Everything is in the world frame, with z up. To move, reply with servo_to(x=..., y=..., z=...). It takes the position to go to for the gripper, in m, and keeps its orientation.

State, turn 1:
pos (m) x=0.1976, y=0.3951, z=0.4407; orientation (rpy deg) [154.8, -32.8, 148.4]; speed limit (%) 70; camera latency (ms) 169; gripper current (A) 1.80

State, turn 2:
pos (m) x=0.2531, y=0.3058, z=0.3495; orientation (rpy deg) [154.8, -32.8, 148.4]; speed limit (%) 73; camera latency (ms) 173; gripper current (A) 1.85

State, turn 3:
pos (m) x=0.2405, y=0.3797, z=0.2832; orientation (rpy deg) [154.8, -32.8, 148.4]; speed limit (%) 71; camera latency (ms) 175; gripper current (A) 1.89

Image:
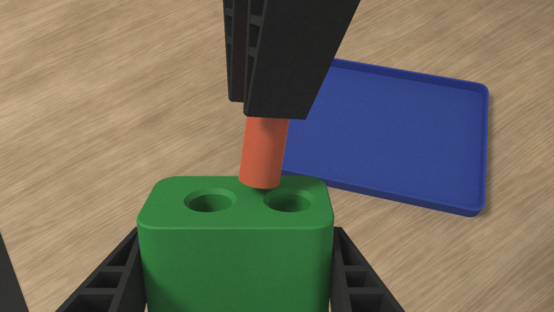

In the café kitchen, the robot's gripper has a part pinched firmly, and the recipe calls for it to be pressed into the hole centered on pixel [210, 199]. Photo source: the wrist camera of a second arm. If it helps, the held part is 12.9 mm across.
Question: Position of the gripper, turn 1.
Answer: x=0.1976, y=0.3951, z=0.4407
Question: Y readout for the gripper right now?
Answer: 0.3797 m
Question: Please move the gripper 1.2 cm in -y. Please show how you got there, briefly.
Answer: Now at x=0.2405, y=0.3797, z=0.2832
Move by x=0.0000, y=-0.0120, z=0.0000
x: 0.2405 + 0.0000 = 0.2405
y: 0.3797 - 0.0120 = 0.3677
z: 0.2832 + 0.0000 = 0.2832
Answer: servo_to(x=0.2405, y=0.3677, z=0.2832)
